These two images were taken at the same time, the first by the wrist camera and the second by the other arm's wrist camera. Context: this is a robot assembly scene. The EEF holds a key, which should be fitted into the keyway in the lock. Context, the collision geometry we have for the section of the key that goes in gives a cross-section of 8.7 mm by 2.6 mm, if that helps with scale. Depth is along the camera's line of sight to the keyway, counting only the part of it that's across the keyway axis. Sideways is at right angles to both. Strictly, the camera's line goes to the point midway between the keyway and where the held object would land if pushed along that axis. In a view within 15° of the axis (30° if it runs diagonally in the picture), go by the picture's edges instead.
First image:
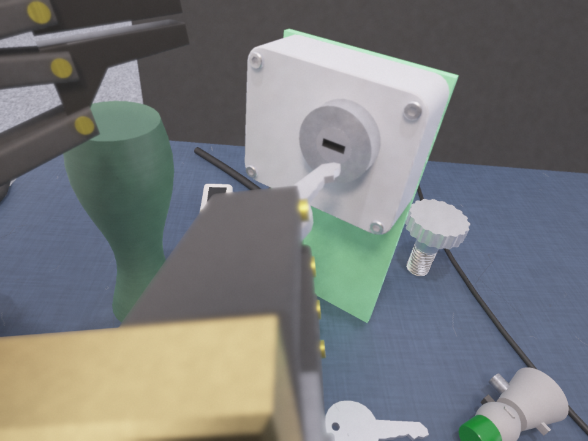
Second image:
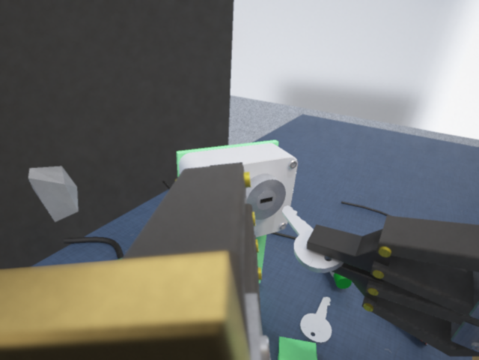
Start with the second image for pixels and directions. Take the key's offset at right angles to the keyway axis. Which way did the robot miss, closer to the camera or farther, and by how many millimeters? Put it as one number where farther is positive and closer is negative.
+5.6 mm

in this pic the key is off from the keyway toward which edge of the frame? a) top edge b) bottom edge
a

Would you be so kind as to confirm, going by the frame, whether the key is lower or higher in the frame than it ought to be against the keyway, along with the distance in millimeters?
Higher, 5.3 mm

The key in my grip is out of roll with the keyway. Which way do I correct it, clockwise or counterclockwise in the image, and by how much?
Clockwise, by 13°.

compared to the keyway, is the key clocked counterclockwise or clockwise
counterclockwise

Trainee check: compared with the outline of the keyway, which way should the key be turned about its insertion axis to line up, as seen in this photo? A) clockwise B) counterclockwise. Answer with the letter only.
A

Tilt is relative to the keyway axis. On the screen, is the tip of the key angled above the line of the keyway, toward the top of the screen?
Yes
